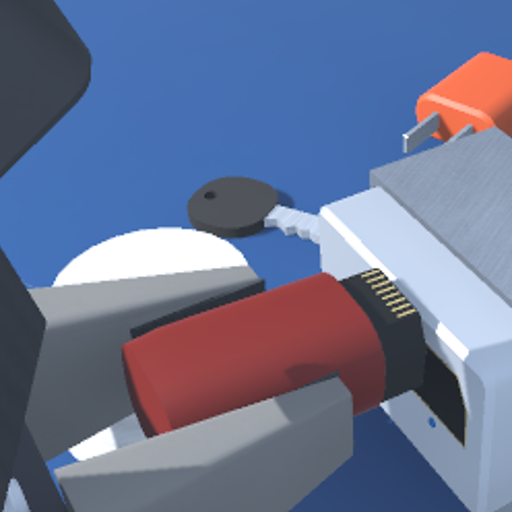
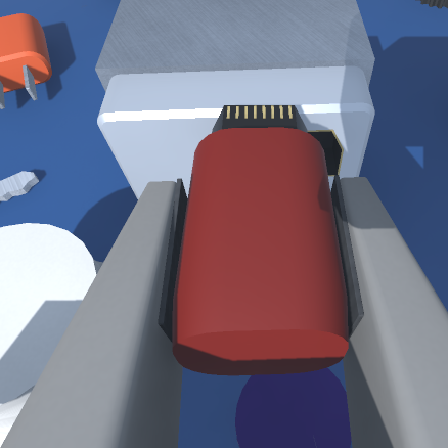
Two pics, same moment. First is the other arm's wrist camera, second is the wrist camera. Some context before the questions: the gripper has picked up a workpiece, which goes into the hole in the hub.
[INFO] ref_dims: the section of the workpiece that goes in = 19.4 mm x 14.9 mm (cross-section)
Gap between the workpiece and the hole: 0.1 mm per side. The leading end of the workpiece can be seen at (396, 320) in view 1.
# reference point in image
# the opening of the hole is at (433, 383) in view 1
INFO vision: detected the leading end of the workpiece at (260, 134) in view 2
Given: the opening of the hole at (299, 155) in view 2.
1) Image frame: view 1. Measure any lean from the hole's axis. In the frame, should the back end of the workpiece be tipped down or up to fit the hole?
down

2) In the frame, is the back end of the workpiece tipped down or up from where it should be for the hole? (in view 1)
up

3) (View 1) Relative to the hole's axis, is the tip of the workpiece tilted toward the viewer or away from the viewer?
away

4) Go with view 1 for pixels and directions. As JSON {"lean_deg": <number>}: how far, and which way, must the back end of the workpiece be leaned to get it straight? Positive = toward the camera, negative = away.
{"lean_deg": -2}

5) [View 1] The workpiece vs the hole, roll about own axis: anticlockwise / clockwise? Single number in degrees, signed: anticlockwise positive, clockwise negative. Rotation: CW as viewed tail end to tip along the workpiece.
-2

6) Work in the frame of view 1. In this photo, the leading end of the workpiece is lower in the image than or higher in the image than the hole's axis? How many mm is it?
higher, 12.8 mm

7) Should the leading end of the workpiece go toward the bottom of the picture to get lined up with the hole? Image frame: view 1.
yes
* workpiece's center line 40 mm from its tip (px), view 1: (178, 403)
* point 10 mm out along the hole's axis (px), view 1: (386, 406)
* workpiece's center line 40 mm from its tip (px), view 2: (261, 322)
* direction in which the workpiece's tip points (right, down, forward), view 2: [-0.04, -0.78, 0.62]
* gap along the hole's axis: 2.2 mm
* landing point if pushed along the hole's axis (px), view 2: (259, 126)
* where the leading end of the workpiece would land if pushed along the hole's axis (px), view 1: (407, 316)

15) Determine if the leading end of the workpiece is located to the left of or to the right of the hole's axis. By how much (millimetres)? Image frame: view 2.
left, 8.2 mm

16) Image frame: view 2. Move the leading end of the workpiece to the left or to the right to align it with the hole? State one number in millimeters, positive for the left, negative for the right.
-8.2

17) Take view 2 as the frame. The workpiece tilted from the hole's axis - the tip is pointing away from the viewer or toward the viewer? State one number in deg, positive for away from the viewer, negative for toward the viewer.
3
